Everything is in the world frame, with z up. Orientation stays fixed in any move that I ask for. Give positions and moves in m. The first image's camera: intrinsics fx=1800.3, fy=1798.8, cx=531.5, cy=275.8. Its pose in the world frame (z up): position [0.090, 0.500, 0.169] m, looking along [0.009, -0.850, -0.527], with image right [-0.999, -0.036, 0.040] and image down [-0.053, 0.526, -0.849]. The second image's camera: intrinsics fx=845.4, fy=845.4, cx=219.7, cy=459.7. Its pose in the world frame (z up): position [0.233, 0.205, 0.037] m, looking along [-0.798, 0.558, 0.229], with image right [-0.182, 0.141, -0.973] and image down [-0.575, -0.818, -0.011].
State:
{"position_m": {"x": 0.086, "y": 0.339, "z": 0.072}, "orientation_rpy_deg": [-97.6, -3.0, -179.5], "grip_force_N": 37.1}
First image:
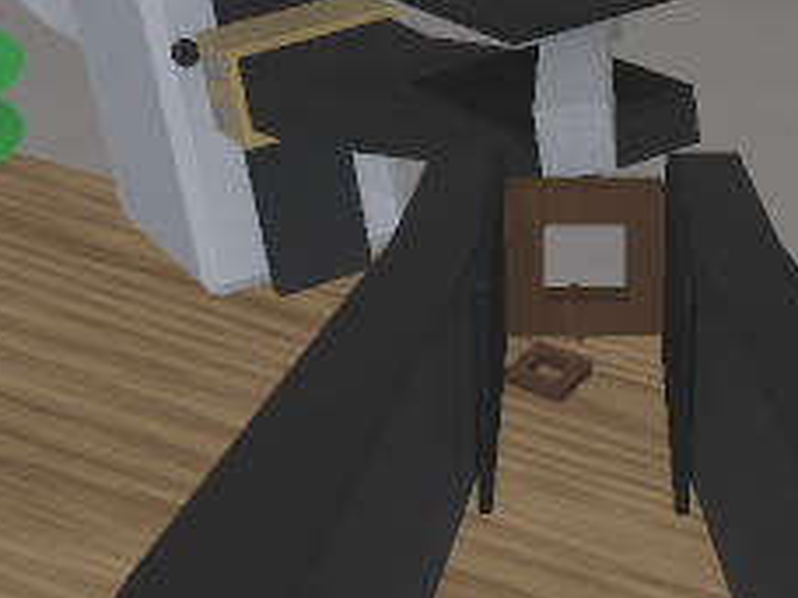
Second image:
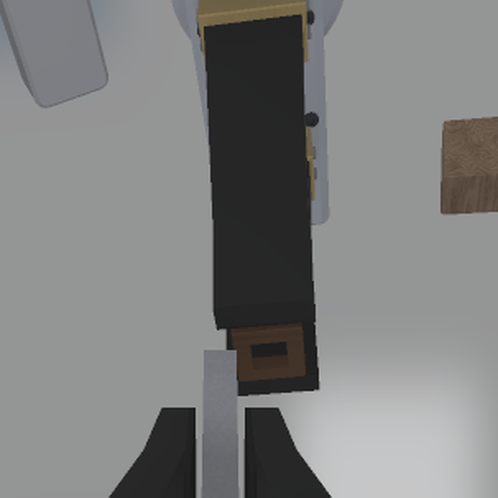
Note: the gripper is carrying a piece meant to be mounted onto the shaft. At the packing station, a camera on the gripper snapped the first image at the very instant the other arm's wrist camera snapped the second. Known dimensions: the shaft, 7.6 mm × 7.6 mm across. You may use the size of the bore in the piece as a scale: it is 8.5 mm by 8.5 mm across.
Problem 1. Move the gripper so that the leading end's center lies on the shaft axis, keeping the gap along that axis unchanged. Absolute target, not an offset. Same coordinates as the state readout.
{"x": 0.088, "y": 0.337, "z": 0.083}
